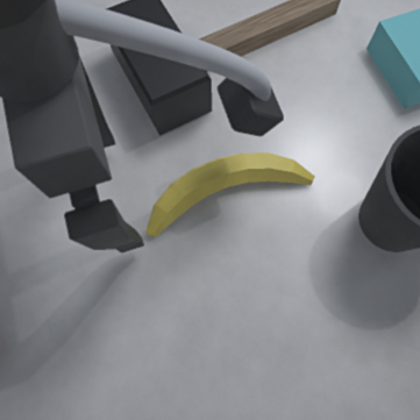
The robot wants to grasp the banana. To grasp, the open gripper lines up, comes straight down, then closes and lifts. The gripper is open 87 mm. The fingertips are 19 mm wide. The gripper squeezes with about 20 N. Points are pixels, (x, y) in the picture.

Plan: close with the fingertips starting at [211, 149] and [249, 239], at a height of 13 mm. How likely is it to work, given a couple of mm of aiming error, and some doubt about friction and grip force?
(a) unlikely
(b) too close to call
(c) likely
b
